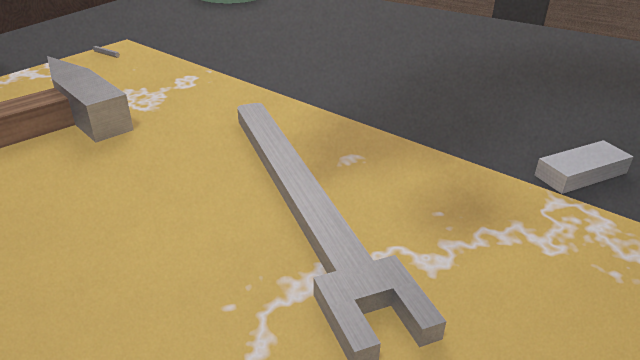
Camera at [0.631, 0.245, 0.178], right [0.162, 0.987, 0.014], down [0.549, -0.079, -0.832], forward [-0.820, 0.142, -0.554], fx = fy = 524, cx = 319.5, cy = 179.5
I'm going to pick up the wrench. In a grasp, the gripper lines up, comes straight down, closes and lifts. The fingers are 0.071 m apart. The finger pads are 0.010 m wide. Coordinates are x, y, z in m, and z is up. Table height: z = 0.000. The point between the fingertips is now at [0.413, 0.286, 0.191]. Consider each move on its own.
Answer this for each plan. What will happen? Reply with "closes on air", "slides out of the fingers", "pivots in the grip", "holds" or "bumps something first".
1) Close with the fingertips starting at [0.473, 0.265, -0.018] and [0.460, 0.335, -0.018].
bumps something first
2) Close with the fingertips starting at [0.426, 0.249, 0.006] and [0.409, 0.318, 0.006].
holds
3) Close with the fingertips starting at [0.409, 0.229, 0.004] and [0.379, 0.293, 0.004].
holds
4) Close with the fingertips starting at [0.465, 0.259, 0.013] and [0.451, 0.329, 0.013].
closes on air
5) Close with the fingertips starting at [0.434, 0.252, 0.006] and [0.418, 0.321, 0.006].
holds
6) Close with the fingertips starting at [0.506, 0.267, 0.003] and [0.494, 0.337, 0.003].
pivots in the grip
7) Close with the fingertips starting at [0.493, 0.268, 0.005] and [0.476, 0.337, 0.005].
pivots in the grip
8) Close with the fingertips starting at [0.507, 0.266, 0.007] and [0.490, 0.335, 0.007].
pivots in the grip
